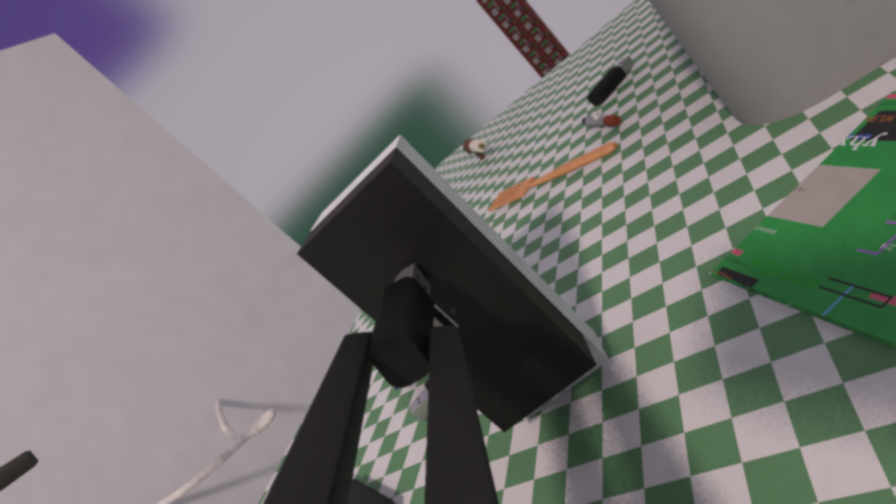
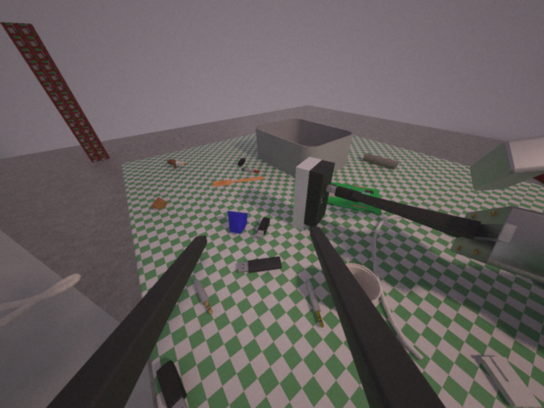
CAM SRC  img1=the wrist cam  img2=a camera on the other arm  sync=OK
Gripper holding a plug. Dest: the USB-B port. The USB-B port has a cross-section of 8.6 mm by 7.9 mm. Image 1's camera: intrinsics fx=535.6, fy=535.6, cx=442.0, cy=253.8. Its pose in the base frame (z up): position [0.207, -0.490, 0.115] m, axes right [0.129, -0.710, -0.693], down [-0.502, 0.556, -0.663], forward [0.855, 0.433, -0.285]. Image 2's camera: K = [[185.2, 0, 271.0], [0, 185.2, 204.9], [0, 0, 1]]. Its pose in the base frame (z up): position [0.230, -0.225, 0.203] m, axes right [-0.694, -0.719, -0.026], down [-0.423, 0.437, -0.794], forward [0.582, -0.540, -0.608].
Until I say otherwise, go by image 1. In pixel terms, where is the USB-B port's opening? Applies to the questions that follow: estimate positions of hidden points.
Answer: (436, 324)

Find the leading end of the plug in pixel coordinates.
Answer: (411, 280)

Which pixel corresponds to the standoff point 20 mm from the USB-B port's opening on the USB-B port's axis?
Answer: (435, 364)

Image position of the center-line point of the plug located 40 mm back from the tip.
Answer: (399, 361)

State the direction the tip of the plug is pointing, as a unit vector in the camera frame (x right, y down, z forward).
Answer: [0.01, -0.38, 0.93]

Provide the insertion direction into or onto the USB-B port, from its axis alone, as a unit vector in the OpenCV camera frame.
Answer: [-0.01, -0.39, 0.92]

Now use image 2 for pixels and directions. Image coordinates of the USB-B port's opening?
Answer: (322, 199)

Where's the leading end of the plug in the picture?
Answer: (327, 188)

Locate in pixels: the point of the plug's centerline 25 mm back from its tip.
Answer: (346, 193)

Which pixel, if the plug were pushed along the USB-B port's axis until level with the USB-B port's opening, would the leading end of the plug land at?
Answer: (325, 187)

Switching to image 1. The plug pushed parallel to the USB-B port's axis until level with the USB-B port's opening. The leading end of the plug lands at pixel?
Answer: (411, 277)

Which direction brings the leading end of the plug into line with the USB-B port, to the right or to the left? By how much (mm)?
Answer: right, 8 mm

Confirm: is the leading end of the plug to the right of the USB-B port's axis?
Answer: no

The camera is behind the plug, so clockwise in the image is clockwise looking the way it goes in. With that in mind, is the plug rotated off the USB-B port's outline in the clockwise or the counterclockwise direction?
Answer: It's rotated off in the clockwise direction.

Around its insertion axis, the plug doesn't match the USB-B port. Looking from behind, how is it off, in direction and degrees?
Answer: Clockwise by 11°

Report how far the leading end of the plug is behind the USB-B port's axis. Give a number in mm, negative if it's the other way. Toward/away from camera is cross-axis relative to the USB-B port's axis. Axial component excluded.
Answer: -15
